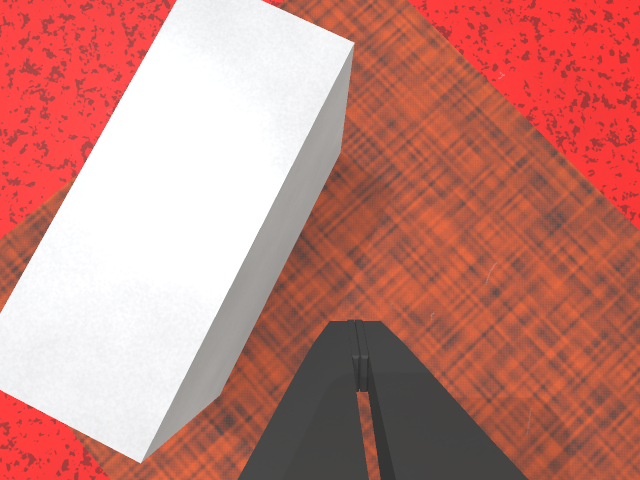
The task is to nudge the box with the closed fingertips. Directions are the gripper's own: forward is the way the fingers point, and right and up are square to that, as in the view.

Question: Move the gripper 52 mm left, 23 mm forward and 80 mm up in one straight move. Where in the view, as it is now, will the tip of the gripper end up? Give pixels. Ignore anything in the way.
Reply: (176, 51)

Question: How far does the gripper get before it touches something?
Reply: About 27 mm
